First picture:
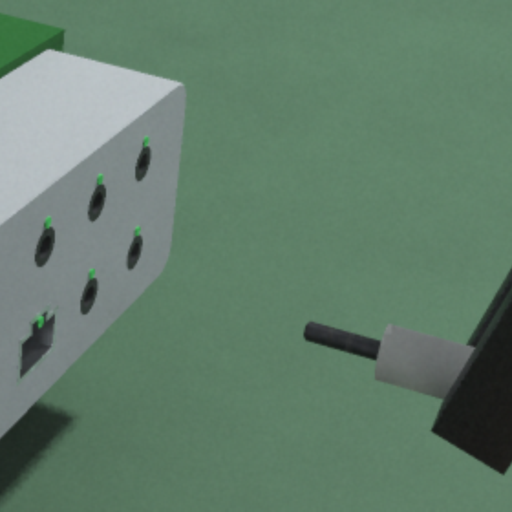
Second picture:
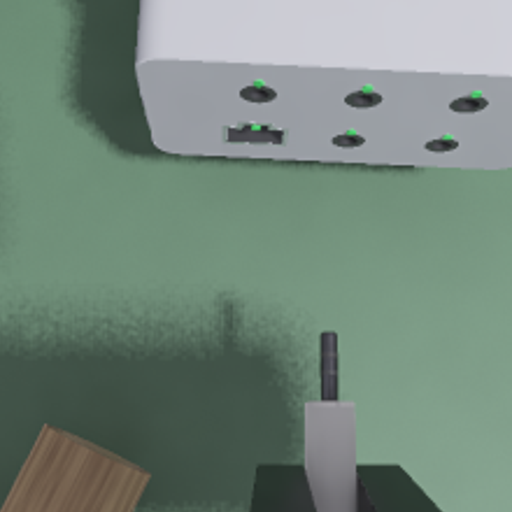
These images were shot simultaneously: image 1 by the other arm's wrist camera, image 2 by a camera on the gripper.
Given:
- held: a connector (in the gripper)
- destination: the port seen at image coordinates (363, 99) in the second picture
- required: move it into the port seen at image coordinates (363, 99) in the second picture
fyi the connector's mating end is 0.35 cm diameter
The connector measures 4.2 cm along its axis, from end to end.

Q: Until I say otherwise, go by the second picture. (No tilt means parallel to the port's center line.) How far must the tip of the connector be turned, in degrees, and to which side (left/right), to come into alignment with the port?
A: 3 degrees, right
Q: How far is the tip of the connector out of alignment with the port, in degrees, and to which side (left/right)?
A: 3 degrees, left
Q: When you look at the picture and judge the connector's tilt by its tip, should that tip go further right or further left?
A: The tip should go further right.
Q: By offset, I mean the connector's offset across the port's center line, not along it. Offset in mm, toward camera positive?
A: -10 mm
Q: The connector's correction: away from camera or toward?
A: Toward the camera.
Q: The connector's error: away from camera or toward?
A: Away from the camera.
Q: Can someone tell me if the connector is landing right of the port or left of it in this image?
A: It's landing left of it.
